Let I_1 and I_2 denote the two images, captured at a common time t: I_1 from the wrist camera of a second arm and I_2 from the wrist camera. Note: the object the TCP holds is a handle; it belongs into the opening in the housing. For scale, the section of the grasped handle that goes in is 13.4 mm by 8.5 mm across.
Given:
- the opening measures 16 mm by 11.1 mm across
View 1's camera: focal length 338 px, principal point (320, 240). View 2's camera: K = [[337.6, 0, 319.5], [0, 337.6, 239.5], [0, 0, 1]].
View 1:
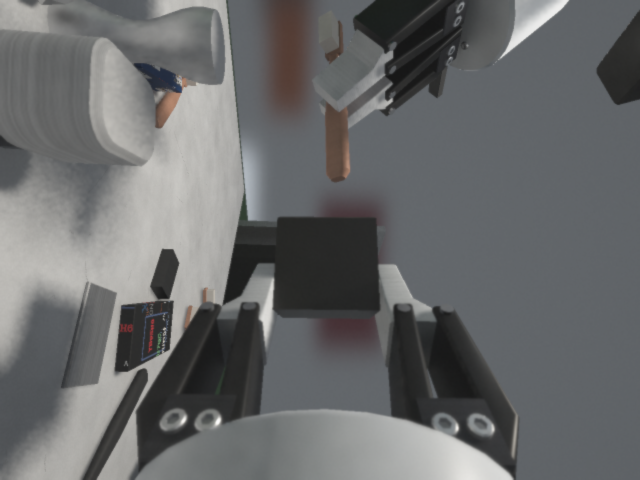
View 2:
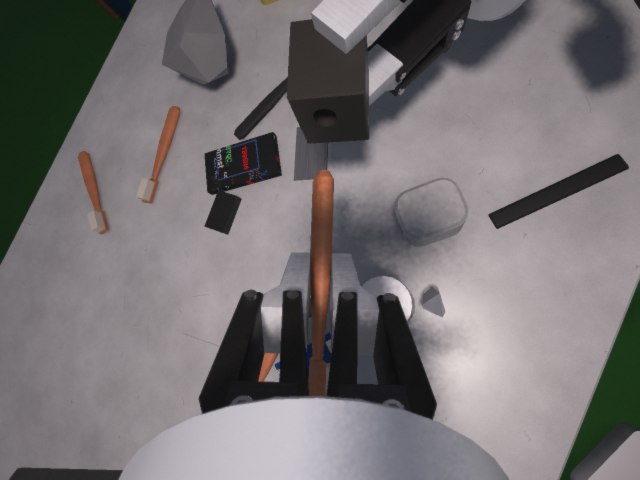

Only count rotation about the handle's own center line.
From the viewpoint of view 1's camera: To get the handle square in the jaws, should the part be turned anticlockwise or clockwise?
Clockwise
